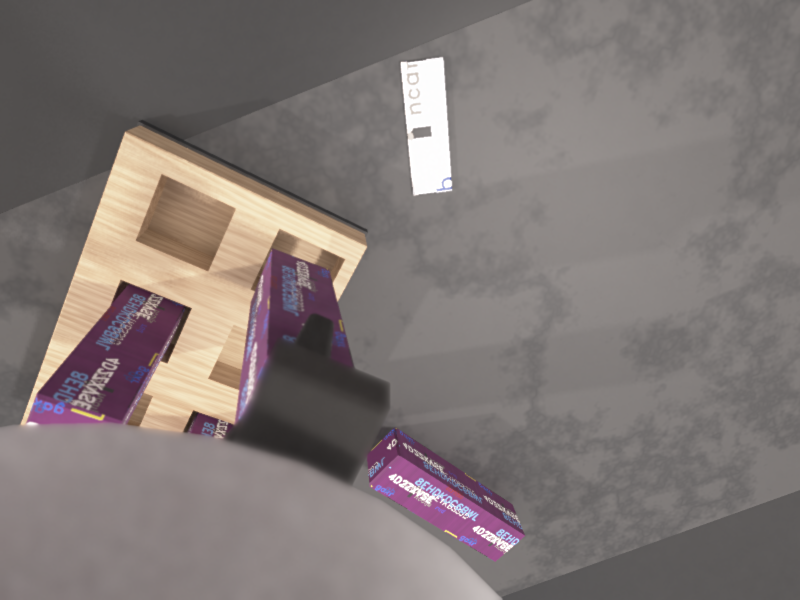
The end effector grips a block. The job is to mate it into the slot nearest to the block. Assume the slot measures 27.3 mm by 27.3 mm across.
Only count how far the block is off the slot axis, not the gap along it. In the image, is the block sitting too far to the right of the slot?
No
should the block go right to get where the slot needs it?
yes
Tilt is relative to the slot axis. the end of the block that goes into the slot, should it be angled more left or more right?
right
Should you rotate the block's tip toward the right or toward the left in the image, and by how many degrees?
Toward the right, 3.9°
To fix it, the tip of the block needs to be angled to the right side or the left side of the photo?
It needs to be angled to the right side.
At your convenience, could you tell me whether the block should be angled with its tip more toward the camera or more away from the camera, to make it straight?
Toward
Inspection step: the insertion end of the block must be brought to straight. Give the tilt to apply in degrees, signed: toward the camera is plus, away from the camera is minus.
3.5°
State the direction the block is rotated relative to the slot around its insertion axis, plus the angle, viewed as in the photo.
counterclockwise, 3.2°
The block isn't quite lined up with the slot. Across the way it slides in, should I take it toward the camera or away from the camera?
toward
